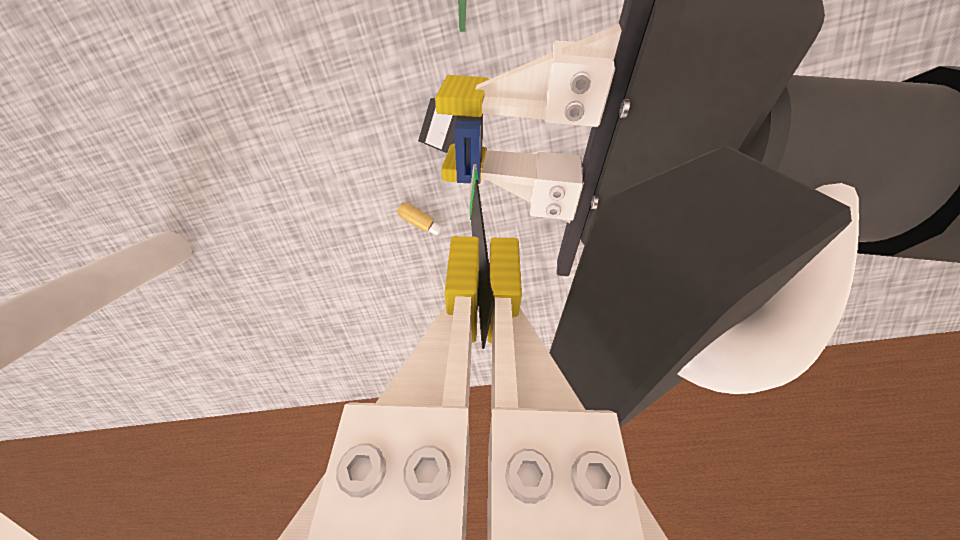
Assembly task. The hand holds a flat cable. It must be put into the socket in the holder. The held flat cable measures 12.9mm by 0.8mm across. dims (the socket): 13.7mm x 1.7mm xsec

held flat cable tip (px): (472,184)
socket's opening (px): (467,157)
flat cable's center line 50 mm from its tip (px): (485,300)
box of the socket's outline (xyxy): [464, 138, 470, 176]
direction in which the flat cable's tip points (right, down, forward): [-0.07, -0.64, 0.76]
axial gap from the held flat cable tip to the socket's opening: 13.0 mm
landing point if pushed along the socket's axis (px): (475,160)
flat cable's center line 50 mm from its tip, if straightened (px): (456,325)
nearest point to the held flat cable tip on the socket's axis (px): (464,181)

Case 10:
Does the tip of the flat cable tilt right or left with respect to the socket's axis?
left

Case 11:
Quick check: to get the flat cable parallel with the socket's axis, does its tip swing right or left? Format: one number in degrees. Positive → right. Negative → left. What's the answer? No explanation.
6

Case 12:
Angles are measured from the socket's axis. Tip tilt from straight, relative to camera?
10° away from the camera.

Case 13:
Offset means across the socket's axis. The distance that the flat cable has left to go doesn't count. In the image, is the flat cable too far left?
No

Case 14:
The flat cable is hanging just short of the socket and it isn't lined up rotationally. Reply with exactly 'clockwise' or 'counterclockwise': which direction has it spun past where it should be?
clockwise

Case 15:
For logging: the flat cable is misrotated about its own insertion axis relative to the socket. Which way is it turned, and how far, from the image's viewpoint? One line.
clockwise 7 degrees

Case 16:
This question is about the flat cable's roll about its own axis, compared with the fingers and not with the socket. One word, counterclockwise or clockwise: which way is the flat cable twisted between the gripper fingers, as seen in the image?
clockwise

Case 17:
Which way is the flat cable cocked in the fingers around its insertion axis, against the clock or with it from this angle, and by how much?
With the clock, 6°
